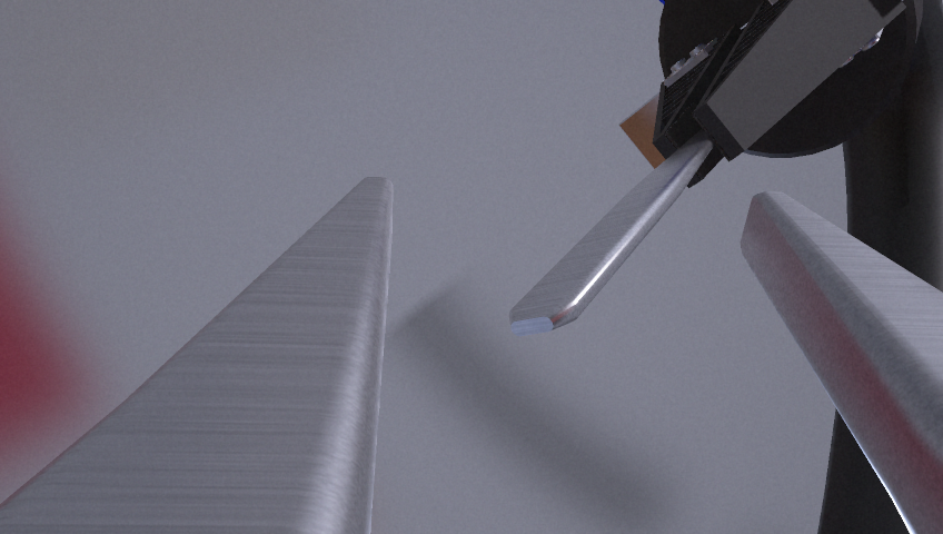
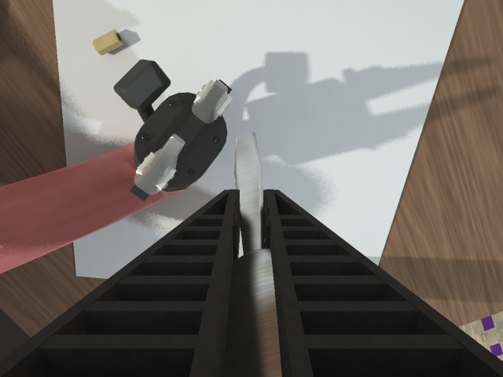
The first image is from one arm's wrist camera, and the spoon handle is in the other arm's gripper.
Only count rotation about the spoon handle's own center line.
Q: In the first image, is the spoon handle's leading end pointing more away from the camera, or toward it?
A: Toward

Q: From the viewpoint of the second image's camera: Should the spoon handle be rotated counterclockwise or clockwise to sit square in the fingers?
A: Clockwise
